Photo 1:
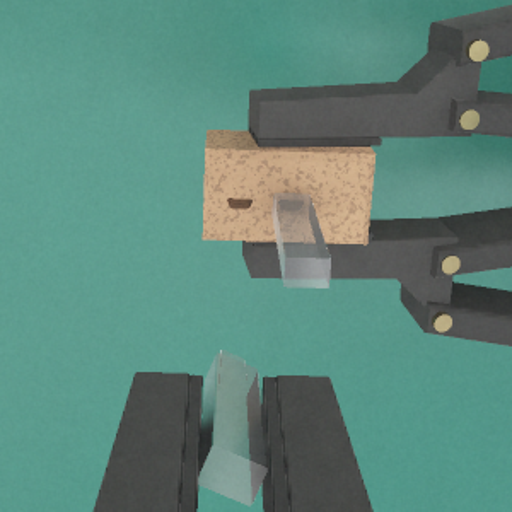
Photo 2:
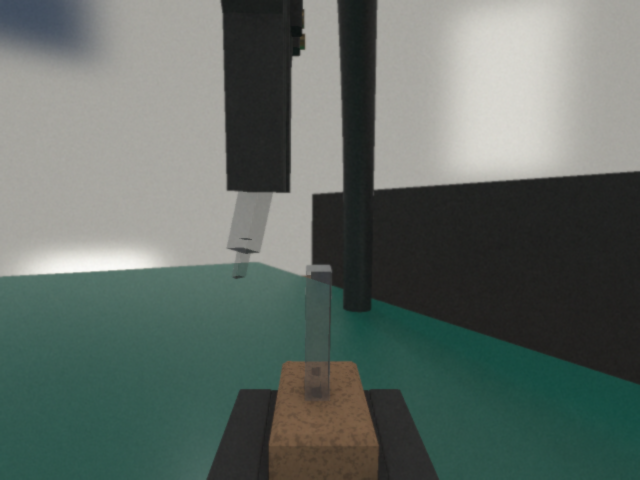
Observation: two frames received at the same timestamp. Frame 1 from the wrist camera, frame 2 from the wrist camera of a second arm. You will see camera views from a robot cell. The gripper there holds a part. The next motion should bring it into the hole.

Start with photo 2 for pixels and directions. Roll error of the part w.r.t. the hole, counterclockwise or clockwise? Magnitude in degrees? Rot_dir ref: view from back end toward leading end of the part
clockwise, 22°
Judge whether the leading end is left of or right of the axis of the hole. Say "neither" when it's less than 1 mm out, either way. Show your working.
Leading end at [238, 277], hole at [315, 371]
Gap along the axis ≈ 24.4 mm
Pushed straight in, it lands at [238, 369]
Its miss has a component of 77.1 px left
Scale that way ≈ 3.87 px/mm
Offset = 77.1 / 3.87 = 19.9 mm
=> left
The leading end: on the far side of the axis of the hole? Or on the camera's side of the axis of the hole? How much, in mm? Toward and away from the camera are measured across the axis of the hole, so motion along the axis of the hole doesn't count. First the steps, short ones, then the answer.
Photo 2: leading end at [238, 277], hole at [315, 371]
Photo 1: leading end at [231, 358], hole at [239, 203]
Let g be the gap along the axis, d the offset away from photo 2's camera, and s the offset to the right in photo 2
s ≈ -19.9 mm
In photo 2 it looks 22.4 mm out along the axis: 0.91 g + 0.42 d + 0.04 s = 22.4
In photo 1 it looks -2.9 mm across the axis (right is positive): -1.0 d = -2.9
Solving: g = 24.2 mm, d = 2.9 mm
=> far side, 2.9 mm
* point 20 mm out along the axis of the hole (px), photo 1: [241, 246]
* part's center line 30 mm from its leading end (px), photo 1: [231, 449]
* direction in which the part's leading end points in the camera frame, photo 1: [-0.02, -0.03, 1.00]
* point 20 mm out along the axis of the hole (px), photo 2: [317, 296]
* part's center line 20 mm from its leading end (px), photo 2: [254, 199]
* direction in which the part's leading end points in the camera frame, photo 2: [-0.23, 0.97, 0.10]
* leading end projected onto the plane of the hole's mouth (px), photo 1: [230, 289]
